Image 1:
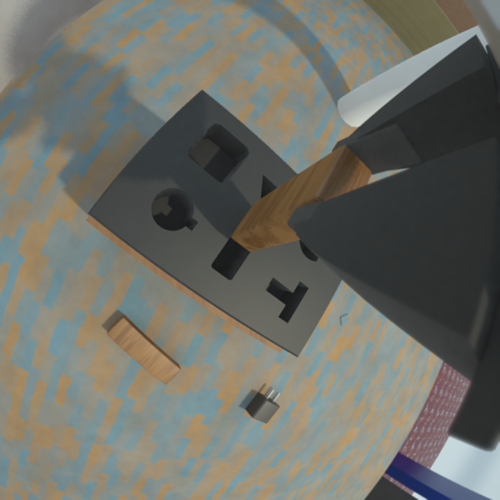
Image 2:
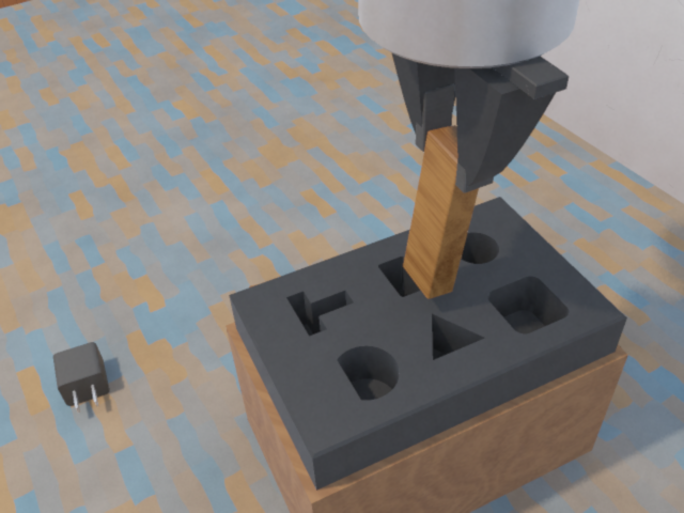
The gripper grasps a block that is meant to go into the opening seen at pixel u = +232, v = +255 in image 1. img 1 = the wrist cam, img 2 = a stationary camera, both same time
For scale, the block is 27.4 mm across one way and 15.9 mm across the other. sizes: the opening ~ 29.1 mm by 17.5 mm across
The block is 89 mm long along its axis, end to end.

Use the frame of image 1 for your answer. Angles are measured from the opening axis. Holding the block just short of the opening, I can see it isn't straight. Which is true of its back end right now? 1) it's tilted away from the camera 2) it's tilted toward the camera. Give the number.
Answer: 2

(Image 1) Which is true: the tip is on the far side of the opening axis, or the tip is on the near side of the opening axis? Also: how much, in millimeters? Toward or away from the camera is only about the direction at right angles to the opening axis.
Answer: 9.1 mm to the far side

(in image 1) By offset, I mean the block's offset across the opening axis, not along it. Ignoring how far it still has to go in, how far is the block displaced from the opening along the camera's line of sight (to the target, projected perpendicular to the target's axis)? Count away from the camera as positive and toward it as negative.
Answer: +9.1 mm

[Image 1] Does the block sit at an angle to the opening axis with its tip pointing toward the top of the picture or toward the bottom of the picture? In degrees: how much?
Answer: 6° down

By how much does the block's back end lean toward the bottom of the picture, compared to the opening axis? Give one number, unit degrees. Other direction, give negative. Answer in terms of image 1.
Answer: -6
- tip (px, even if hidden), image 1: x=251, y=227
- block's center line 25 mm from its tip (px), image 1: x=268, y=219
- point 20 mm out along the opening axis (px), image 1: x=244, y=256
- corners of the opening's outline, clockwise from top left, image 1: x=235, y=230, x=254, y=245, x=230, y=281, x=210, y=266
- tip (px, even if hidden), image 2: x=427, y=279
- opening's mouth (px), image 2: x=402, y=276
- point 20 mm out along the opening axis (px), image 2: x=403, y=250
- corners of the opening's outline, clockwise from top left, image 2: x=376, y=265, x=403, y=255, x=429, y=287, x=401, y=297
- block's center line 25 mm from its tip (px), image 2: x=434, y=245
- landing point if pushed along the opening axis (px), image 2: x=426, y=295
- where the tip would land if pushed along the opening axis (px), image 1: x=244, y=228
